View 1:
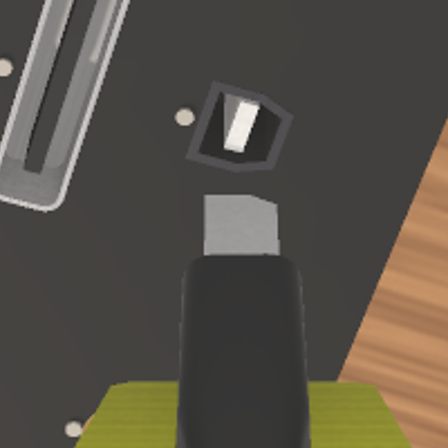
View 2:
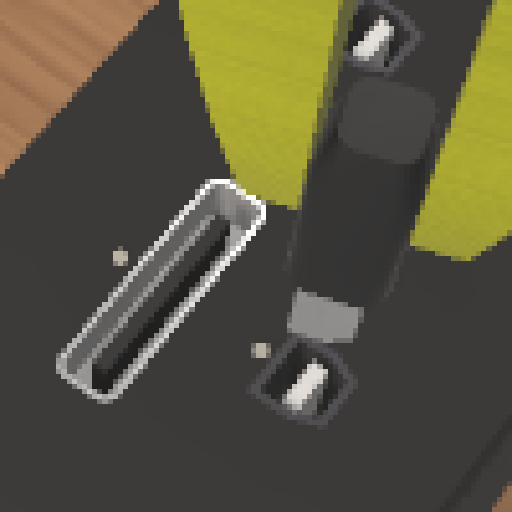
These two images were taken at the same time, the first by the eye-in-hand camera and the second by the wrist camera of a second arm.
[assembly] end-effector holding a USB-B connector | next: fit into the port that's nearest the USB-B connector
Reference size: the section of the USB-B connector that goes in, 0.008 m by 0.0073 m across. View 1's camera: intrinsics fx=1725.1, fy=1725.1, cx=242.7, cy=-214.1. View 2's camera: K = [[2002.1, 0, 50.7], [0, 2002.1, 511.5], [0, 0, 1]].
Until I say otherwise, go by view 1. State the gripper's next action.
Twist the USB-B connector 18° clockwise, as seen from its tail end. Then push it straight in.
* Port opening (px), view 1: (241, 131)
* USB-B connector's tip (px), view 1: (241, 226)
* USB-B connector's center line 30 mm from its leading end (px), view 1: (243, 433)
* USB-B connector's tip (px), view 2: (327, 310)
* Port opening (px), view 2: (306, 382)
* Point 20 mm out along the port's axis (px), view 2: (330, 302)
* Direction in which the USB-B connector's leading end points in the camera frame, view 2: [-0.02, 0.38, 0.92]
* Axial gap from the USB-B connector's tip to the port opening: 17.8 mm
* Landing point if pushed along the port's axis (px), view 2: (306, 381)
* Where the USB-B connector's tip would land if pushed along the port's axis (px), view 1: (241, 130)
